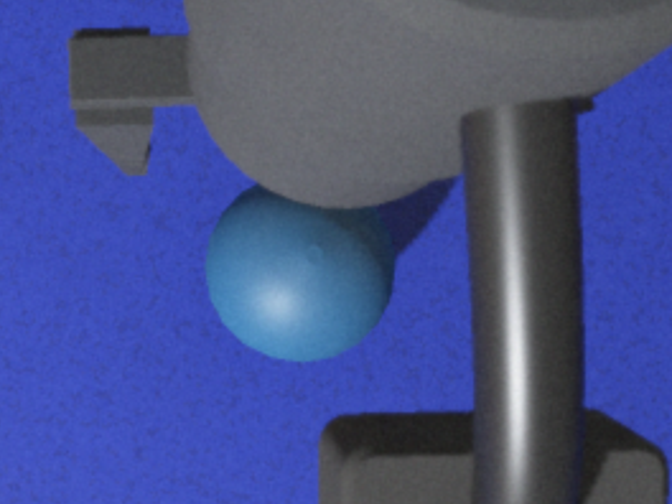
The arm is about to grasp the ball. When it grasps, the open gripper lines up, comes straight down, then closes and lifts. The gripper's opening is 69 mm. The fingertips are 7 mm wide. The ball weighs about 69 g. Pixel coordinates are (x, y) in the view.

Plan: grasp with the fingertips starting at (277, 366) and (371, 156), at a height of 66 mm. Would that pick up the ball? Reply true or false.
false
